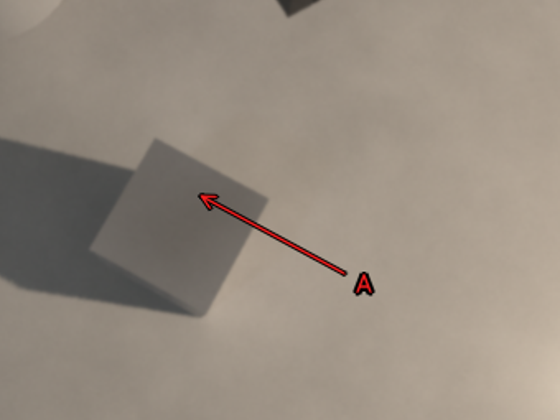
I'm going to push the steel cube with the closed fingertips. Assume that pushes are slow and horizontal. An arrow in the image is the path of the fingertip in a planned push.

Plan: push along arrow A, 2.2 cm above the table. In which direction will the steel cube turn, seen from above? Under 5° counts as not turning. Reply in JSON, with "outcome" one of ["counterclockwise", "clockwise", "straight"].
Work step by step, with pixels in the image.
The push goes from (344, 273) to (201, 196).
In the image, it goes mostly left.
The center of mass is at (179, 236).
The push's line passes above the center of mass.
Pushing left, above the center of mass, turns it counterclockwise.
Answer: {"outcome": "counterclockwise"}
